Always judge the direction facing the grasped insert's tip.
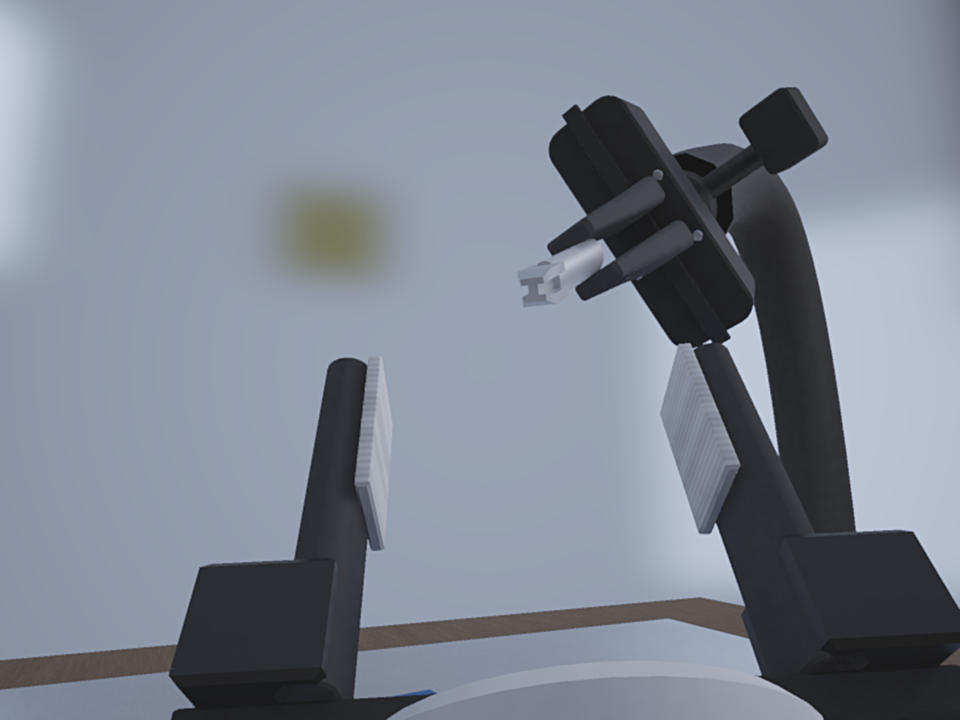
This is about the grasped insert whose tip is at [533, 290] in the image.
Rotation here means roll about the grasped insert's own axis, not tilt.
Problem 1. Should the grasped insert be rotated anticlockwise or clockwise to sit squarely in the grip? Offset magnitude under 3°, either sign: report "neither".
anticlockwise
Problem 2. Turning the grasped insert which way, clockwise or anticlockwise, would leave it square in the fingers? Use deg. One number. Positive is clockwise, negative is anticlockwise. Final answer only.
-26
